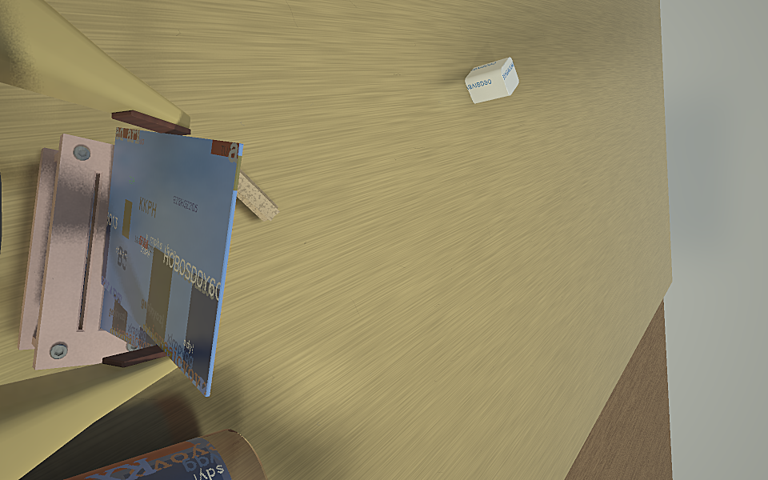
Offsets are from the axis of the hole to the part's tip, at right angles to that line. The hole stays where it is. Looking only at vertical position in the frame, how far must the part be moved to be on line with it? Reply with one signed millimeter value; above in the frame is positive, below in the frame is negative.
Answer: -14.8 mm
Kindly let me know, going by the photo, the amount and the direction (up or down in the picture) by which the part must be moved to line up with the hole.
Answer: Down, 14.8 mm
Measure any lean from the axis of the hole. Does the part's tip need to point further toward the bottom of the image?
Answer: Yes
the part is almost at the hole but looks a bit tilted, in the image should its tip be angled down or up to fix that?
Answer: its tip should be angled down.
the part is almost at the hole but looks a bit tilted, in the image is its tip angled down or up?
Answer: its tip is angled up.
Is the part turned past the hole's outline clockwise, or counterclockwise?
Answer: counterclockwise
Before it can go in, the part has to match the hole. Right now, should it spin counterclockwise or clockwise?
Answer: clockwise
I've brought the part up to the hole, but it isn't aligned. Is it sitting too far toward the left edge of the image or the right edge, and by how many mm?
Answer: The right edge, 4.4 mm
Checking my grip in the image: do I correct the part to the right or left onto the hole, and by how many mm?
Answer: Left, 4.4 mm
